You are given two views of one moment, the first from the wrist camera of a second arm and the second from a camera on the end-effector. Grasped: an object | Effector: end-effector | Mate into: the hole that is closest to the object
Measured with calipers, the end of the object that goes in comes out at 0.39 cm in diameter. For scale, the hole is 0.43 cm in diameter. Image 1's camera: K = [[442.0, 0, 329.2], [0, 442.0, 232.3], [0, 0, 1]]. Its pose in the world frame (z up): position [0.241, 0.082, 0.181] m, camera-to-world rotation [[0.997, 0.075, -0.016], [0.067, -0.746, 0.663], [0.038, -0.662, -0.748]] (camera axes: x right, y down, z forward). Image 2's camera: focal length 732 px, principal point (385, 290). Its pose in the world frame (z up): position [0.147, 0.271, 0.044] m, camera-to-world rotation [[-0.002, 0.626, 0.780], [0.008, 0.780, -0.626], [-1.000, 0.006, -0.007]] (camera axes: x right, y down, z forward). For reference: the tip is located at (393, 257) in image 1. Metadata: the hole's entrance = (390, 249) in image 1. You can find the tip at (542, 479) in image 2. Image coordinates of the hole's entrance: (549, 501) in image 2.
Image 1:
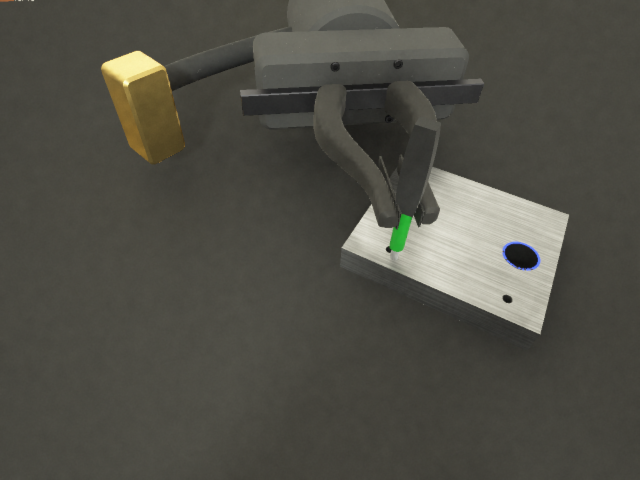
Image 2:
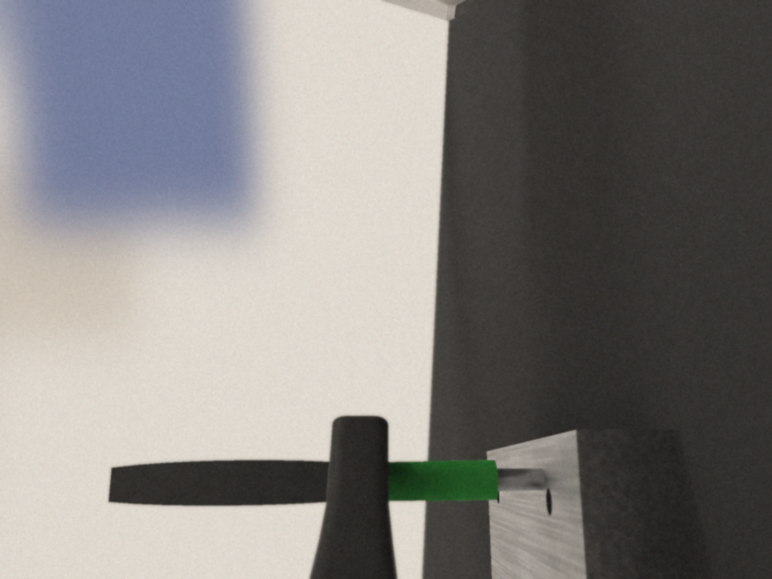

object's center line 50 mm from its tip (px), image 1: (413, 179)
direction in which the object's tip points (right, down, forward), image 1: [-0.05, 0.66, 0.75]
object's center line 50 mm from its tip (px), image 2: (262, 483)
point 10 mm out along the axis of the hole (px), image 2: (491, 502)
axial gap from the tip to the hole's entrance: 0.2 mm
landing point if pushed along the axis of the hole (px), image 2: (543, 479)
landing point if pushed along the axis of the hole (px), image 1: (393, 257)
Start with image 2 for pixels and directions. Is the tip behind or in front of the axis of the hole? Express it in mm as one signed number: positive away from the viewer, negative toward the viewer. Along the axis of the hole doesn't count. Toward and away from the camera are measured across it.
+3.3
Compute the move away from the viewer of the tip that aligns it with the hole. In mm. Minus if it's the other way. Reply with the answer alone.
-3.3
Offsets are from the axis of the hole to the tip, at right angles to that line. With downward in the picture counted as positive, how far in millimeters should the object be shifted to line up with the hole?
+3.9 mm
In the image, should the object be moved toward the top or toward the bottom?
Bottom
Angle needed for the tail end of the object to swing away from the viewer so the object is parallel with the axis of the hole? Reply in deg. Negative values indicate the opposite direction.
-1
